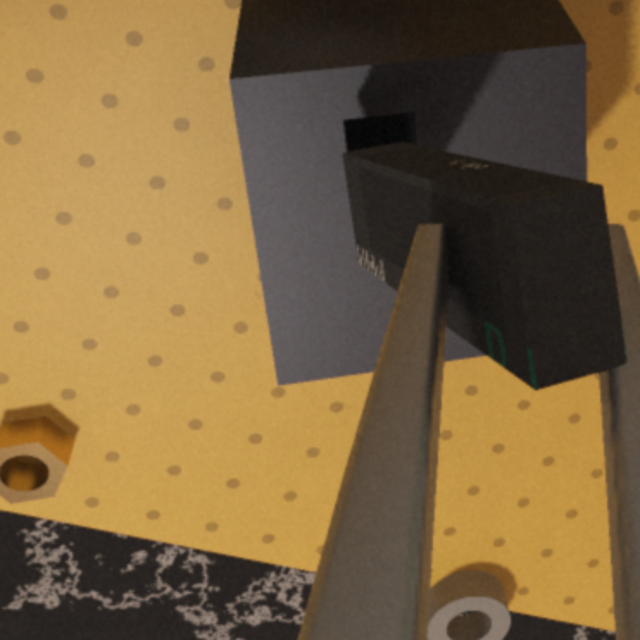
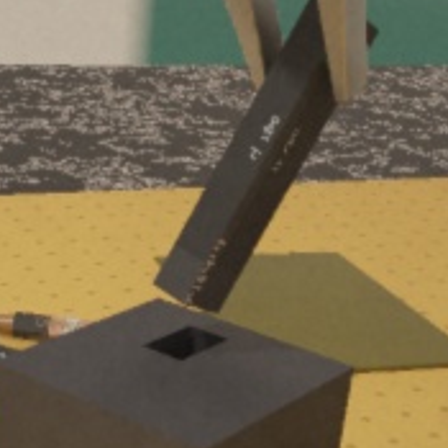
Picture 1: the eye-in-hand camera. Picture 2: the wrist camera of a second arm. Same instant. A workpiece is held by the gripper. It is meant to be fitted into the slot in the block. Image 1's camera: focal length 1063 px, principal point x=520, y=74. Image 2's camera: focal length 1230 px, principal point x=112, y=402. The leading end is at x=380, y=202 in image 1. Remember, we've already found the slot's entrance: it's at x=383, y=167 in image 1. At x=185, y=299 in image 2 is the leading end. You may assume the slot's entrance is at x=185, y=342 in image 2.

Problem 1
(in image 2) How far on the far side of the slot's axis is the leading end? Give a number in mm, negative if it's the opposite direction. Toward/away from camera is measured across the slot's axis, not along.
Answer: 1
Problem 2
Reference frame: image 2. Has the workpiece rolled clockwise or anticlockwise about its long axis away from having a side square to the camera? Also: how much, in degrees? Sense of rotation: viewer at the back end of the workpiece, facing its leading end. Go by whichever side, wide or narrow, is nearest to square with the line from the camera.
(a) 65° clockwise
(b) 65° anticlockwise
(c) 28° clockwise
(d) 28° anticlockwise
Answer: c
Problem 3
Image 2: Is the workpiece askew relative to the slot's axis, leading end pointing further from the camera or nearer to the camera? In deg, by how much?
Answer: Nearer, 12°
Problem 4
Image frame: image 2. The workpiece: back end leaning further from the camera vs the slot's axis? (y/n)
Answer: Yes
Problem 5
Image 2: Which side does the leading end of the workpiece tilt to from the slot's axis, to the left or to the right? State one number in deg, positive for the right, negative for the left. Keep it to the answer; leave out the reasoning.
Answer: -23
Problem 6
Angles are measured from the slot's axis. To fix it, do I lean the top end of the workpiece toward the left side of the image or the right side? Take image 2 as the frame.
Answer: Left side
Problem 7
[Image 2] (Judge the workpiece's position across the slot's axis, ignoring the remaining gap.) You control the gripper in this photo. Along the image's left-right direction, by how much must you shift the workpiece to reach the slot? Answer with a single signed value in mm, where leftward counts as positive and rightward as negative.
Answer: -1 mm
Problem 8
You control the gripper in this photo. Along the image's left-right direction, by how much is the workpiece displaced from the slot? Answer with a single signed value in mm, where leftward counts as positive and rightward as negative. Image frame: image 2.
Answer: +1 mm
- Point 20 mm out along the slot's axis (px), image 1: x=391, y=221
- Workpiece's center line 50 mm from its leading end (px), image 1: x=467, y=241
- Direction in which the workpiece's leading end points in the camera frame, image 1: [-0.37, 0.00, 0.93]
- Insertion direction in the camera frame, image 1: [-0.18, -0.40, 0.90]
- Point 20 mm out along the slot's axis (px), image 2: x=193, y=273
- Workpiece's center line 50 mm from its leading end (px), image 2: x=278, y=132
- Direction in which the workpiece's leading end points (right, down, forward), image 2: [-0.48, 0.85, 0.24]
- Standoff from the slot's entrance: 12 mm
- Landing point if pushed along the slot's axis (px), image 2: x=181, y=341
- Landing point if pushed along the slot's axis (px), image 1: x=376, y=170
